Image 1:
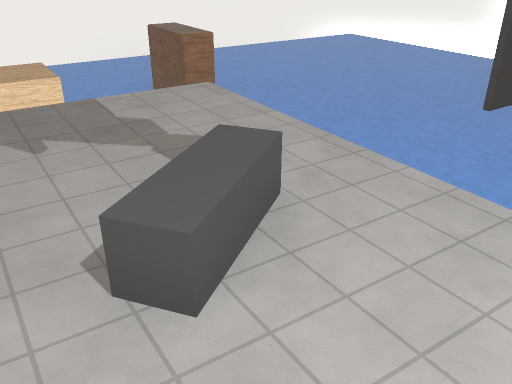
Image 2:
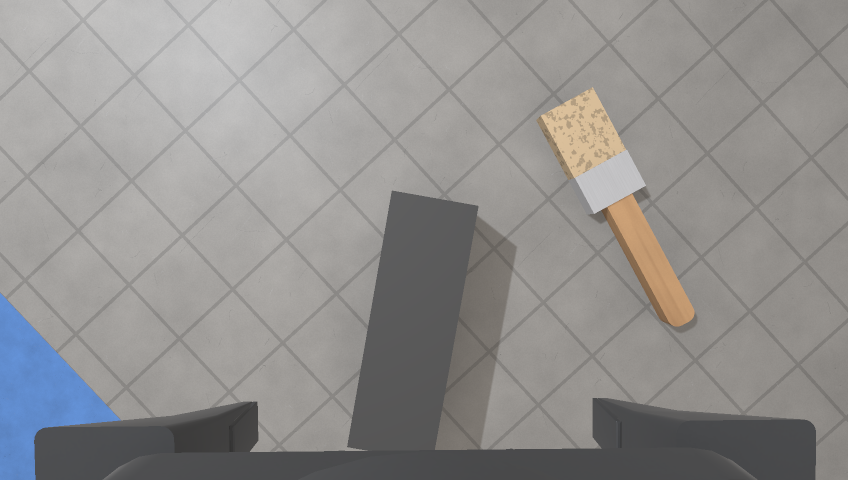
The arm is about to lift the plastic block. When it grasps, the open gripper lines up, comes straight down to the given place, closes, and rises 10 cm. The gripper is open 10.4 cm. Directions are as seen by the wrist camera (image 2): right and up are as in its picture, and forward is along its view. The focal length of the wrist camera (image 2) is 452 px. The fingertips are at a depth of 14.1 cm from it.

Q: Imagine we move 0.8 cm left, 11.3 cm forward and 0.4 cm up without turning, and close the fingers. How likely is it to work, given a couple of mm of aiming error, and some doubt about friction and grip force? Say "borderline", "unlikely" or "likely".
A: borderline

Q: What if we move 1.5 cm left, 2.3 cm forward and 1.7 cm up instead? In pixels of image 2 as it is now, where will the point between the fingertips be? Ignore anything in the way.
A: (382, 347)

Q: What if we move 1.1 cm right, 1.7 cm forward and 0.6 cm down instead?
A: (457, 415)

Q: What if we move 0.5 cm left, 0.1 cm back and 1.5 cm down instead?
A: (408, 466)

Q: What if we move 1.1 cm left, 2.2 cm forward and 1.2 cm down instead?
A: (395, 427)

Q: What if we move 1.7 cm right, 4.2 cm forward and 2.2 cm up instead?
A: (466, 324)

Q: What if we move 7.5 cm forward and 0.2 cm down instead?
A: (424, 360)
